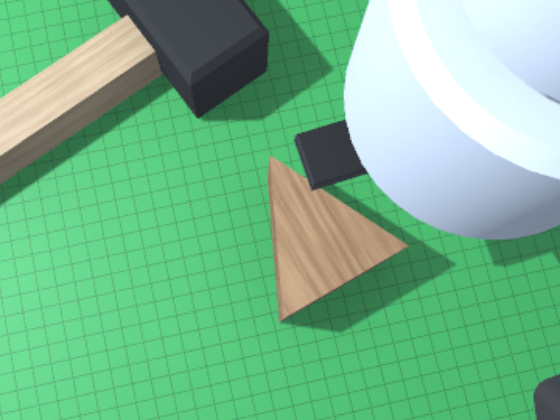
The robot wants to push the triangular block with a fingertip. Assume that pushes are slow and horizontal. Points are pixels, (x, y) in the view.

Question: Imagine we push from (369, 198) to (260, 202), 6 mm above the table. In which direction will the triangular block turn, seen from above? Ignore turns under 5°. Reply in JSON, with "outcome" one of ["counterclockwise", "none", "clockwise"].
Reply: {"outcome": "counterclockwise"}
